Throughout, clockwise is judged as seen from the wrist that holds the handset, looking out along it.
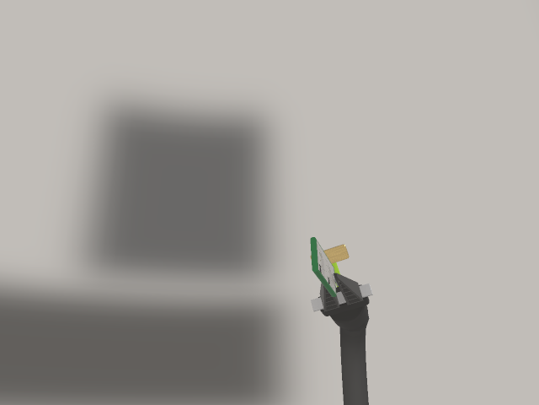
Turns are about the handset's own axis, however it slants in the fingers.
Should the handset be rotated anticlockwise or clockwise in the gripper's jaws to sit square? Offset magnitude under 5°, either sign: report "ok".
clockwise

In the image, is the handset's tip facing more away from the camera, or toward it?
toward

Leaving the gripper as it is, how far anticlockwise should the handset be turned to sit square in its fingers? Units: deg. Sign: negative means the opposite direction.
-11
